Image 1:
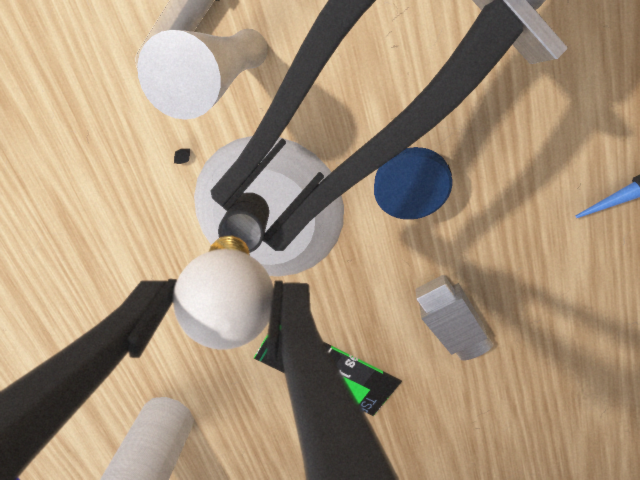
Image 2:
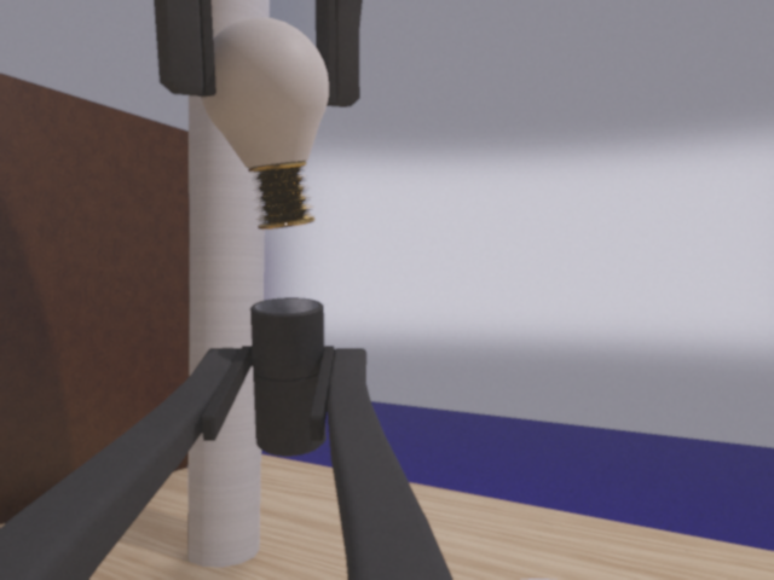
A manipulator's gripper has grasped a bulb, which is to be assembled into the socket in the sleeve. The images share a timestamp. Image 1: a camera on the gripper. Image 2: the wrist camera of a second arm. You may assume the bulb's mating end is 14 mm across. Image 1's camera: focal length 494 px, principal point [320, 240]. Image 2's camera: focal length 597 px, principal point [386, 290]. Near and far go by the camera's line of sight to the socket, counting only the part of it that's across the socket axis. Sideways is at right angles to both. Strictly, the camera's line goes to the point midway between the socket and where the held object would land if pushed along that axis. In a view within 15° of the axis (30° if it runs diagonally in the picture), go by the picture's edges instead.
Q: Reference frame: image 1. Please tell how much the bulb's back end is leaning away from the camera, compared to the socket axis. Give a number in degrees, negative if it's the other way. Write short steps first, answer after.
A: If it were straight, the bulb would be seen about 20° from end-on
It's seen about 24° from end-on
Its back end leans 24 - 20 = 4° farther from the camera, so its leading end points closer to the camera
Answer: 4
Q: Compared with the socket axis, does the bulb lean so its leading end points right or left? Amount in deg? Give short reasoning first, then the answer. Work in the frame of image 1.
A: Leading end at [229, 253]
30 mm back along its center line: [225, 297]
If it were straight, that would be at [214, 287]
The difference has a component of 13.1 px right
At about 3.59 px/mm, that's 13.1 / 3.59 = 3.6 mm
Its back end leans asin(3.6 / 30) = 7° that way, so its leading end points left
Answer: left, 7 deg
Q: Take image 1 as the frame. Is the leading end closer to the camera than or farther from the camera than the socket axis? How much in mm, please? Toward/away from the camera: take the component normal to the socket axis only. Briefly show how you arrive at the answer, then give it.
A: Image 1: leading end at [229, 253], socket at [241, 232]
Image 2: leading end at [287, 225], socket at [287, 305]
Let g be the gap along the axis, d the offset away from image 1's camera, and s the offset to the right in image 1
s ≈ -0.9 mm
In image 1 it looks 8.0 mm out along the axis: 0.3 g + 0.95 d + 0.01 s = 8.0
In image 2 it looks 18.5 mm out along the axis: 0.97 g + 0.24 d - 0.04 s = 18.5
Solving: g = 18.4 mm, d = 2.6 mm
Answer: farther, 2.6 mm
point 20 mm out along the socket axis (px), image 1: [234, 249]
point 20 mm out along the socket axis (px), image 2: [285, 219]
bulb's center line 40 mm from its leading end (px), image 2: [257, 43]
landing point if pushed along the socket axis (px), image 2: [289, 302]
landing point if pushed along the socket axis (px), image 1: [236, 238]
